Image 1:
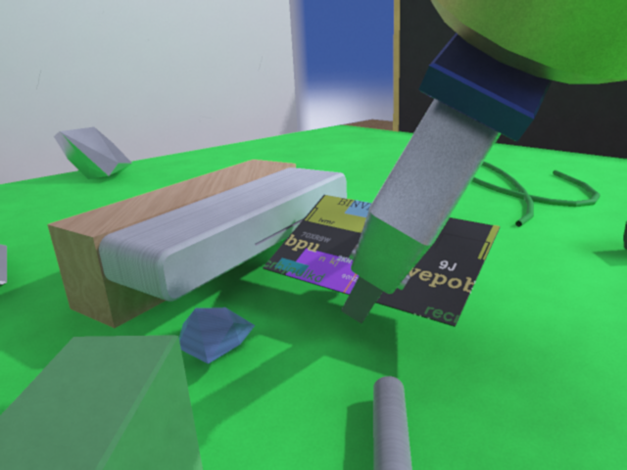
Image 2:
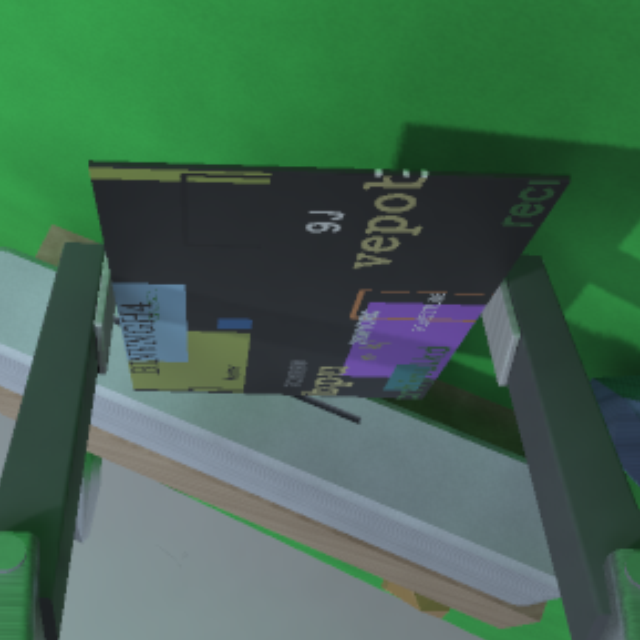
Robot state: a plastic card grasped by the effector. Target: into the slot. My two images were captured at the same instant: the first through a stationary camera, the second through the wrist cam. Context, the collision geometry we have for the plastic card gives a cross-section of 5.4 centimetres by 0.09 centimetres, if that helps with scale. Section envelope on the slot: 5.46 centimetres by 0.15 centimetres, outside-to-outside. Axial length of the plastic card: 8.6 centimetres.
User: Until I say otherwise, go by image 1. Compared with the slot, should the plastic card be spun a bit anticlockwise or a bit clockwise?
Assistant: clockwise
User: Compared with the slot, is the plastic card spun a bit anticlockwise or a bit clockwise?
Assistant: anticlockwise
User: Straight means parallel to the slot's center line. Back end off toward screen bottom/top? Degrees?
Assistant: Toward screen bottom, 2.1°
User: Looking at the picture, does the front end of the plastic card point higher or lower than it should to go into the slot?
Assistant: higher
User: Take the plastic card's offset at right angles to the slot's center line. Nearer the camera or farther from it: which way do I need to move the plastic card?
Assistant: Farther from it.
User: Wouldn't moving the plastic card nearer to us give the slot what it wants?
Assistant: No
